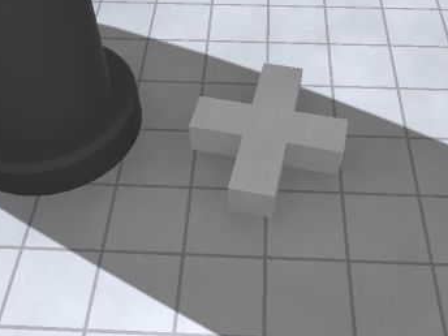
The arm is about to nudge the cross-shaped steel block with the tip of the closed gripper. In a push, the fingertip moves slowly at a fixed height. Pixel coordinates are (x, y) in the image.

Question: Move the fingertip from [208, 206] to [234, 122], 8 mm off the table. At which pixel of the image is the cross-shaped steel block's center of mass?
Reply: [267, 134]

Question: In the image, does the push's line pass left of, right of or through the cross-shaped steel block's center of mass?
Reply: Left of it

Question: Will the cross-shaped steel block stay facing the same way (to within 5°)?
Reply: No.
